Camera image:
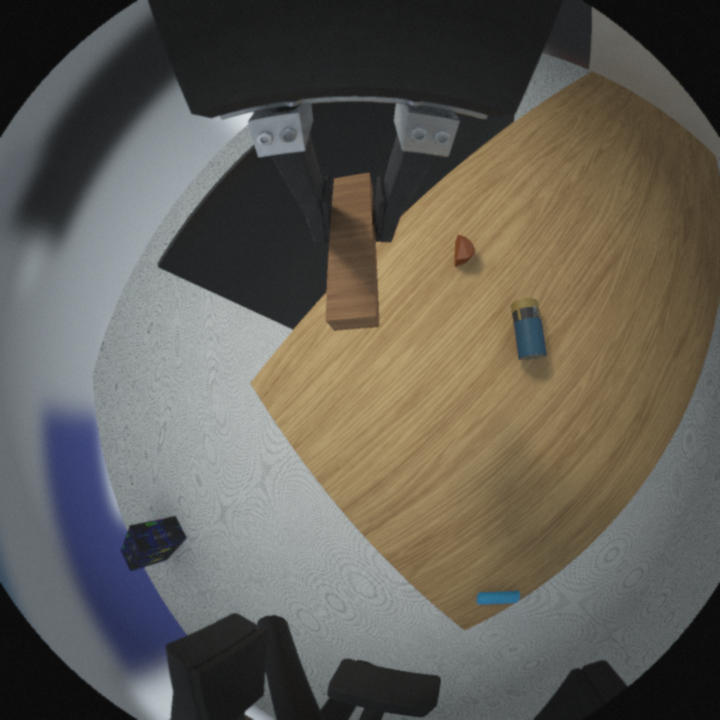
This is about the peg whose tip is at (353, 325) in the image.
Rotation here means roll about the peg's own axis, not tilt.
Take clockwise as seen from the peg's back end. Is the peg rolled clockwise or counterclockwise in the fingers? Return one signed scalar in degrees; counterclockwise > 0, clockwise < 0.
-12
